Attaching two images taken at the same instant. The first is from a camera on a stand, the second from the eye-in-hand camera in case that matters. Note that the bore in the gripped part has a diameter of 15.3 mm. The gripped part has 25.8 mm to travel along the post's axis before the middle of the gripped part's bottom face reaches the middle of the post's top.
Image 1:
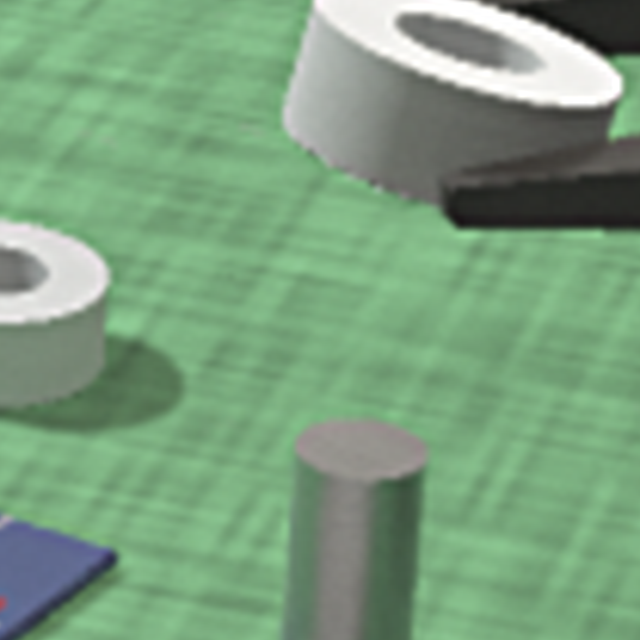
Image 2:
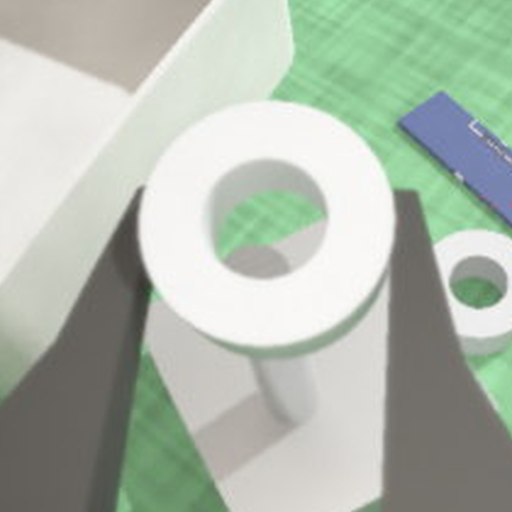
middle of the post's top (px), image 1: [362, 449]
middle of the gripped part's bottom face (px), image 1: [434, 161]
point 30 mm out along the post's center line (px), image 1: [386, 160]
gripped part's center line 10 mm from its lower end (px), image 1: [463, 63]
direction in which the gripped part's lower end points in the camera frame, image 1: [-0.28, 0.90, 0.34]
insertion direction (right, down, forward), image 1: [-0.08, 0.88, 0.48]
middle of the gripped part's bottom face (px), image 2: [274, 245]
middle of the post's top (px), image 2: [252, 278]
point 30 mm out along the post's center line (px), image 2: [219, 175]
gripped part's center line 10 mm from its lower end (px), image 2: [266, 222]
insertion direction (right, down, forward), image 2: [0.01, 0.59, 0.81]
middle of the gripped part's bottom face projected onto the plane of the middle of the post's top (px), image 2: [295, 325]
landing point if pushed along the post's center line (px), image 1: [412, 405]

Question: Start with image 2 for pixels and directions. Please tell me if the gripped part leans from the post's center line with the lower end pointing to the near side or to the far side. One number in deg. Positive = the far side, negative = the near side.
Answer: 13

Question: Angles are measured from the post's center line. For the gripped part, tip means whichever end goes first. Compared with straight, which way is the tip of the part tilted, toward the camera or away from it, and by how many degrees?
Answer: Away from the camera, 13°

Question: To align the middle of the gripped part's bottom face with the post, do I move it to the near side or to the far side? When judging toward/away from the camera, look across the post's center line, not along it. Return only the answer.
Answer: far side

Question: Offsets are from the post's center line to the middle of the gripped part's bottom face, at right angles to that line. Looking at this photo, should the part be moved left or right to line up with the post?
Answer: It should be moved left.
